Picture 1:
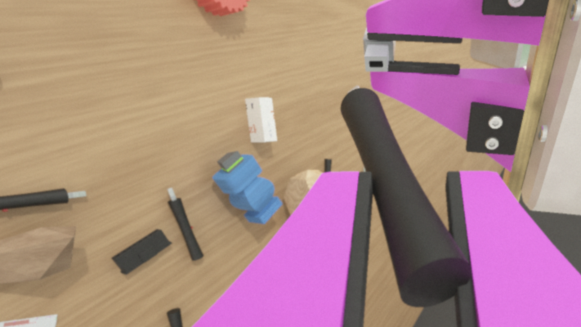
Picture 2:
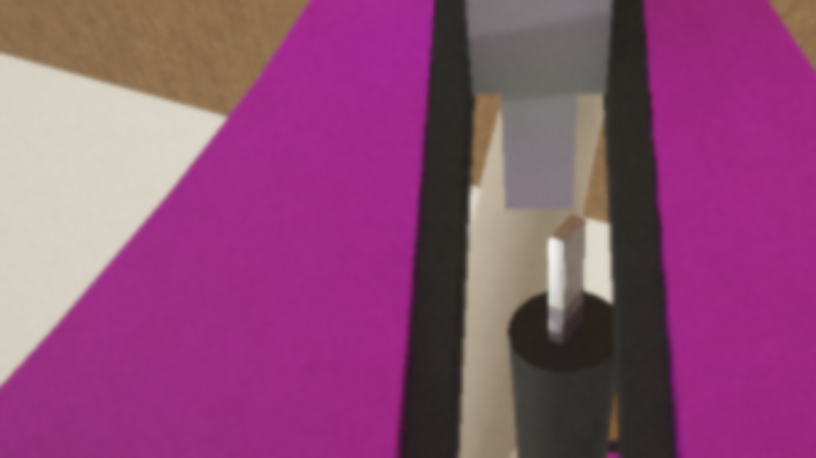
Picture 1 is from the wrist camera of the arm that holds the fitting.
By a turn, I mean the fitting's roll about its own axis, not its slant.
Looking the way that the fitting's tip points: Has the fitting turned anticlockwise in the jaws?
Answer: Yes

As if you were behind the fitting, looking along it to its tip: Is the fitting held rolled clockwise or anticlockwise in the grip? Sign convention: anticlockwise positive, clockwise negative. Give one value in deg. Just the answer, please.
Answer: 30
